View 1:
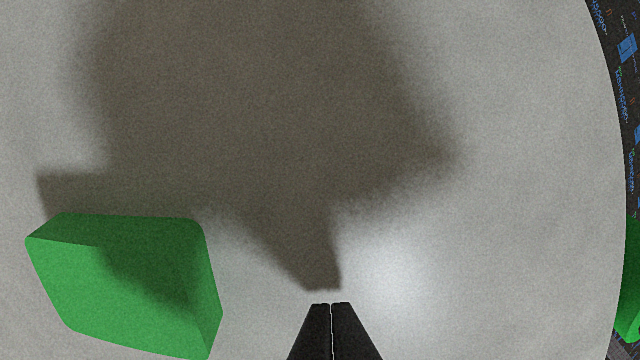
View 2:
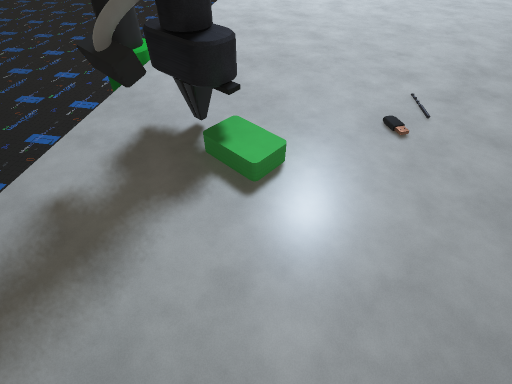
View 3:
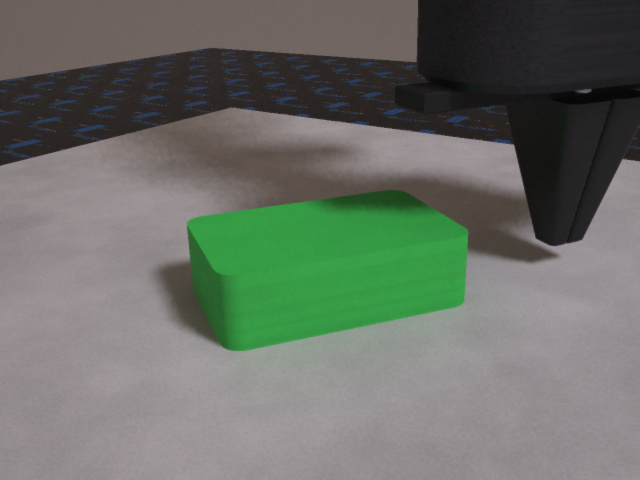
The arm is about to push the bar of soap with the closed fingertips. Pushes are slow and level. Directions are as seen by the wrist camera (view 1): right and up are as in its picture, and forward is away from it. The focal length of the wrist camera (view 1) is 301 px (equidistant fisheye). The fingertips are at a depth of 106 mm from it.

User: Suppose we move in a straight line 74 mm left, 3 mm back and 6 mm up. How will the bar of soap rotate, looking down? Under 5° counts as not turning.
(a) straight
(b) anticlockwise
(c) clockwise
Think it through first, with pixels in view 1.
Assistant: The push goes from (330, 310) to (147, 284).
In view 1, it goes mostly left.
The center of mass is at (118, 284). Projected to the push's height, it's at (122, 279).
The push's line passes through the center of mass.
Pushing left, through the center of mass, slides it with almost no turn.
Answer: a
